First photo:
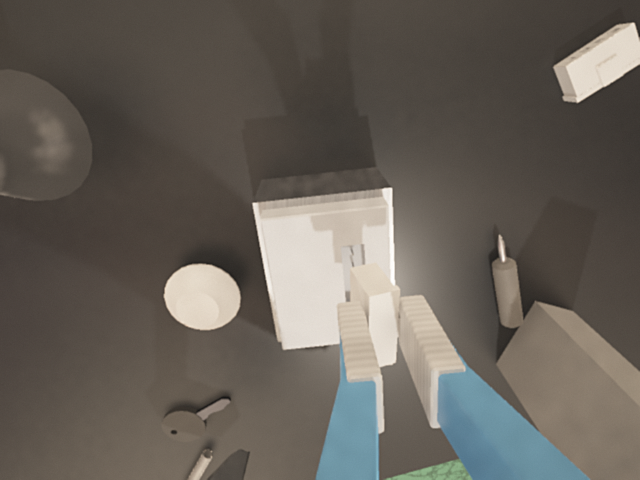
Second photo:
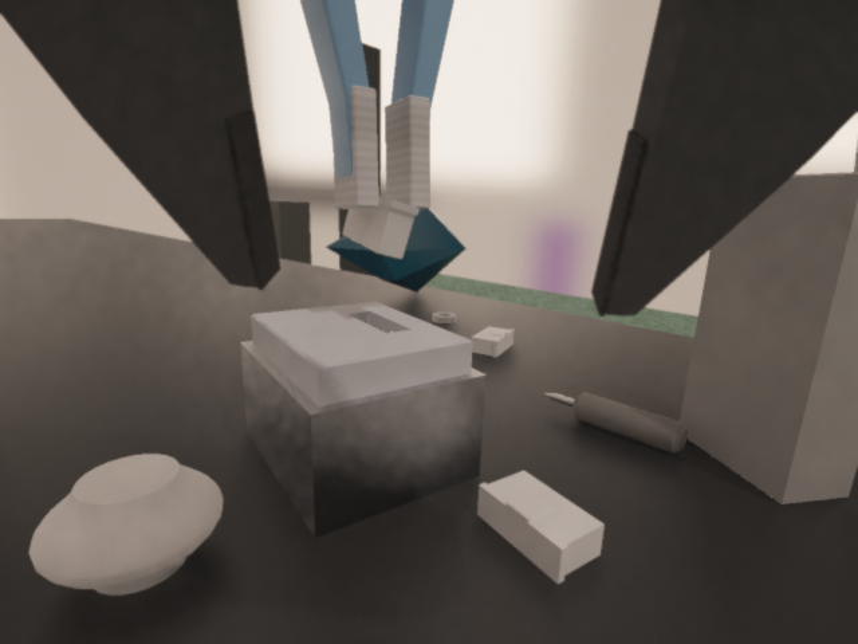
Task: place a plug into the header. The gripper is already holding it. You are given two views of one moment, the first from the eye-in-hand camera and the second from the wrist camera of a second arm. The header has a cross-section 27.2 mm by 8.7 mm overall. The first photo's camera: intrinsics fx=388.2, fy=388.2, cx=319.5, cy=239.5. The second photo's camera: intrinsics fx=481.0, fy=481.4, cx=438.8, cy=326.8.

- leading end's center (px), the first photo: (362, 299)
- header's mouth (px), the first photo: (354, 277)
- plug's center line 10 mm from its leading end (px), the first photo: (375, 319)
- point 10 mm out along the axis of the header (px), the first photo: (358, 291)
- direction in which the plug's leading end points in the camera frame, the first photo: [-0.29, -0.48, 0.83]
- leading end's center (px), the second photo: (370, 246)
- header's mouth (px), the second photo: (377, 321)
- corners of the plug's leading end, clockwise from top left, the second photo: (342, 234), (364, 240), (401, 259), (377, 253)
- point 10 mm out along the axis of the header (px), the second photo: (377, 290)
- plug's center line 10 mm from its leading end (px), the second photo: (379, 215)
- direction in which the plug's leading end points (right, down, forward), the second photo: [-0.30, 0.93, 0.21]
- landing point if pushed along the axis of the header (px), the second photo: (370, 317)
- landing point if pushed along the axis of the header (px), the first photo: (354, 265)
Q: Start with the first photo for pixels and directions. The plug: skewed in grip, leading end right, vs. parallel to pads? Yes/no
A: no
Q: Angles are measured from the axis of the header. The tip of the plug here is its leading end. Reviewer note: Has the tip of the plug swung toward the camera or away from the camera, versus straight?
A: The tip has swung 9° toward the camera.
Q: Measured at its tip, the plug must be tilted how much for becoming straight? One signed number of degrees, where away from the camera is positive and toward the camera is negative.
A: +9°
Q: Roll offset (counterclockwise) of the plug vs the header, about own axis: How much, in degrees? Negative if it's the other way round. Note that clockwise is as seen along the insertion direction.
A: -1
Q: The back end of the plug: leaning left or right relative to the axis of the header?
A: right
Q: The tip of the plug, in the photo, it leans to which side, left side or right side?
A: left
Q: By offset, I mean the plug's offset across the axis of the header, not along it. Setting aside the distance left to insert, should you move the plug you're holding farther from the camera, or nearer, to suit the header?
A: Farther
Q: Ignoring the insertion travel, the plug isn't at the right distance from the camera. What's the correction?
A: Move it farther from the camera.
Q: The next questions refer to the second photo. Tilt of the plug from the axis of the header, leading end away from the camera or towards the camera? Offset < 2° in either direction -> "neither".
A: neither
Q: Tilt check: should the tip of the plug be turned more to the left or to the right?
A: right
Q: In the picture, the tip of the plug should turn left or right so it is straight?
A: right
